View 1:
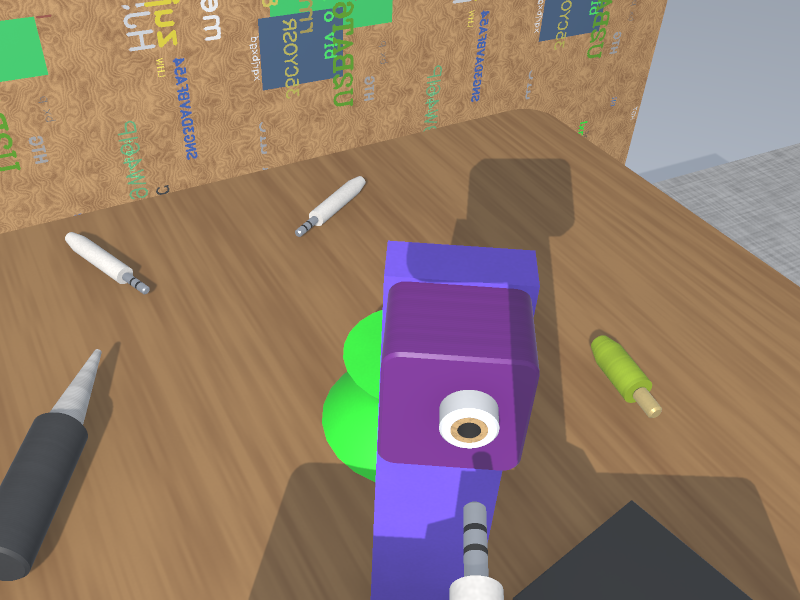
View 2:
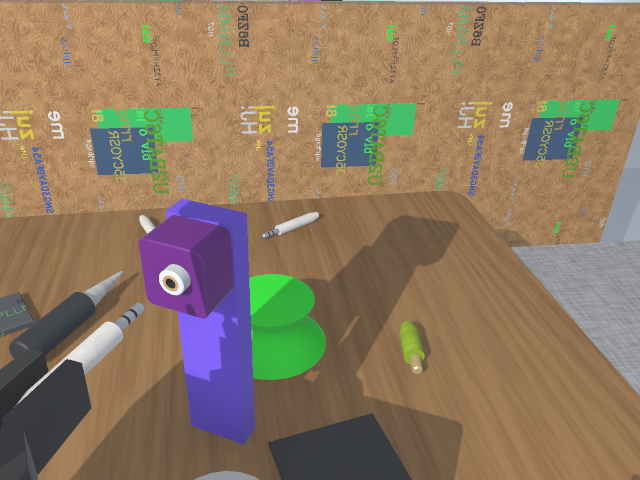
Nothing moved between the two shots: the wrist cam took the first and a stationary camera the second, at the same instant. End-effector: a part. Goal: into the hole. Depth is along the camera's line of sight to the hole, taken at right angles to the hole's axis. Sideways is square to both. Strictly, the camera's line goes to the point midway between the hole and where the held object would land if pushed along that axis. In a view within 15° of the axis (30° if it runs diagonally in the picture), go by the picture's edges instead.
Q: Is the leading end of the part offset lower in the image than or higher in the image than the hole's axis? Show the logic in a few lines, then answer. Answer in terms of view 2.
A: Tip at [141, 306], hole at [170, 283]
Gap along the axis ≈ 17.0 mm
Pushed straight in, it lands at [170, 278]
Its miss has a component of 3.3 px up in the image
Scale that way ≈ 2.89 px/mm
Offset = 3.3 / 2.89 = 1.1 mm
Answer: higher
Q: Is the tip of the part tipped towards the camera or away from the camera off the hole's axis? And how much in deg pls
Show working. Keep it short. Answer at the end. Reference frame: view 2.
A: If it were straight, the part would be seen about 53° from end-on
It's seen about 53° from end-on
Its back end leans 53 - 53 = 0°
Answer: 0°
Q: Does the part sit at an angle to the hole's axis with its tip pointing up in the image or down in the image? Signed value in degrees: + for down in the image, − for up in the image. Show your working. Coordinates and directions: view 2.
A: Tip at [141, 306]
20 mm back along its center line: [99, 343]
If it were straight, that would be at [99, 343]
The difference has a component of 0.0 px down in the image
At about 3.38 px/mm, that's 0.0 / 3.38 = 0.0 mm
Its back end leans asin(0.0 / 20) = 0° that way
Answer: 0
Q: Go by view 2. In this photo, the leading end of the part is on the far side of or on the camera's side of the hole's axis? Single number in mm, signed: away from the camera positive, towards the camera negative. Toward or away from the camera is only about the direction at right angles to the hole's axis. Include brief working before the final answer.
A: View 2: tip at [141, 306], hole at [170, 283]
View 1: tip at [474, 506], hole at [469, 430]
Let g be the gap along the axis, d the offset away from view 2's camera, and s the offset downward in view 2
s ≈ -1.1 mm
In view 2 it looks 11.7 mm out along the axis: 0.76 g + 0.65 d = 11.7
In view 1 it looks 0.6 mm across the axis (right is positive): -0.75 d + 0.67 s = 0.6
Solving: g = 16.9 mm, d = -1.8 mm
Answer: -1.8
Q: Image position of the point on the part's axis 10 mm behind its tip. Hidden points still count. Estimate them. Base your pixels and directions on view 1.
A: [475, 564]
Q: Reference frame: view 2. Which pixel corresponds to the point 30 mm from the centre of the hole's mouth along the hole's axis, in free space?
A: [115, 334]
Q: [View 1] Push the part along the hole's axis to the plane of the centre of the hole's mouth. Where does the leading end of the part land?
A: [472, 422]
